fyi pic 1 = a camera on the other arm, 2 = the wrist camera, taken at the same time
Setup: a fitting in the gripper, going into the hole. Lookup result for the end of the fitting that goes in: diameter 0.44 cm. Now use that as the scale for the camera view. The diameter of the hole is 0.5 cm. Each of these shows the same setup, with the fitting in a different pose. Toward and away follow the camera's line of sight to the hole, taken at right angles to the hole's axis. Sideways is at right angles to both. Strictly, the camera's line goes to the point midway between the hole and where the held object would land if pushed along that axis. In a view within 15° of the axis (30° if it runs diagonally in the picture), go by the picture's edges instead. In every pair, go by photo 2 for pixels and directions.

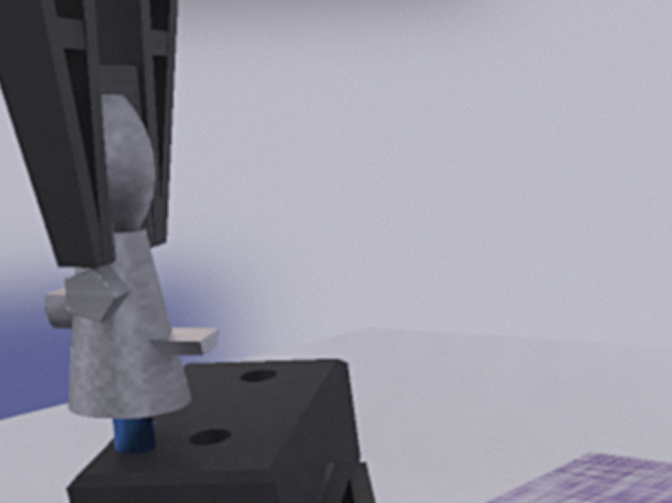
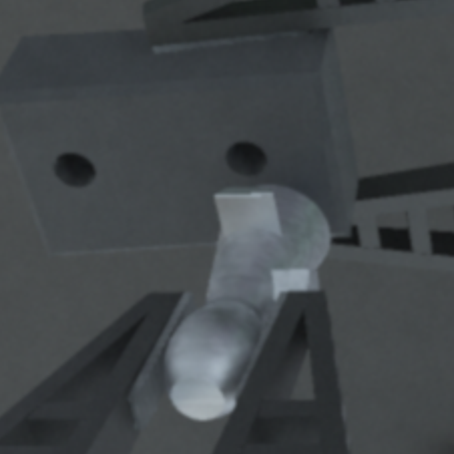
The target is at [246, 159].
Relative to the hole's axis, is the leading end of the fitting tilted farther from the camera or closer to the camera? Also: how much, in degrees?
farther, 1°
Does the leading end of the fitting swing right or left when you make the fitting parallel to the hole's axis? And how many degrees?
left, 7°
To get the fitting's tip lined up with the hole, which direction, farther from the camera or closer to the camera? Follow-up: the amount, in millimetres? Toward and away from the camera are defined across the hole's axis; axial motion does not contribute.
closer, 5.6 mm
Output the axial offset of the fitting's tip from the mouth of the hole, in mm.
0.4 mm

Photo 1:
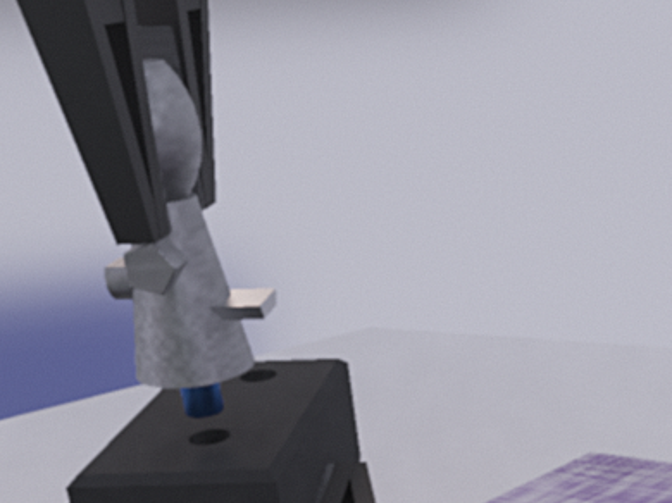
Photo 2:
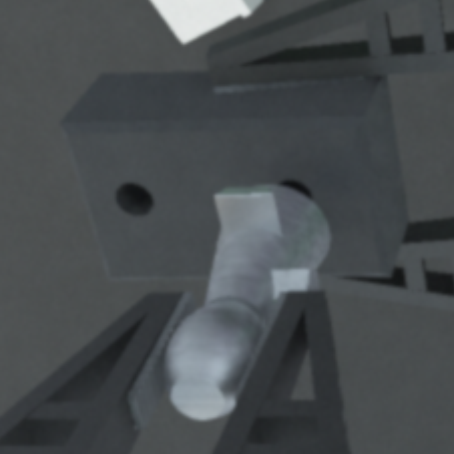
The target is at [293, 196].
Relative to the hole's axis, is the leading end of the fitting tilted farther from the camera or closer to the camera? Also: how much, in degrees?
0°
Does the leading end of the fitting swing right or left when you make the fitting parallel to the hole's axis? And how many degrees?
0°
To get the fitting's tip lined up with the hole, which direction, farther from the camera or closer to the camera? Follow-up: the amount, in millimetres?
0.0 mm
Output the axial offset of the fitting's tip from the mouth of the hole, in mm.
3.3 mm

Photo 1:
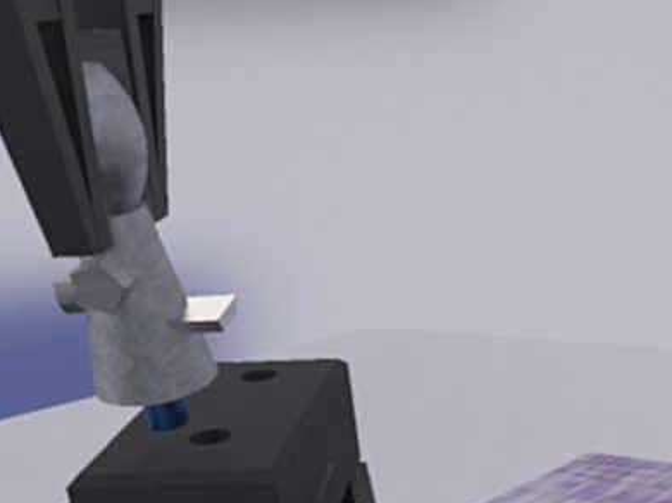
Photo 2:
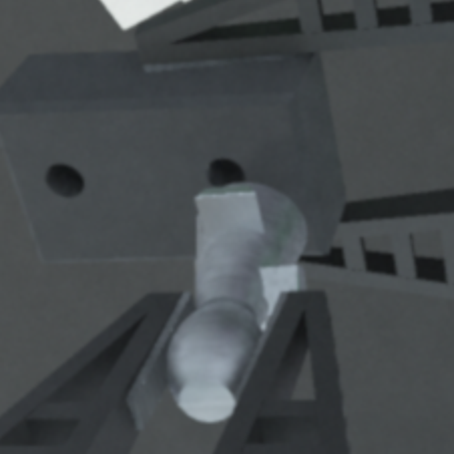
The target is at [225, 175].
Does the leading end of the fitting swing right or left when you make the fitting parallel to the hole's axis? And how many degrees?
right, 5°
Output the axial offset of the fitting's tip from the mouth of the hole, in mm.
3.8 mm
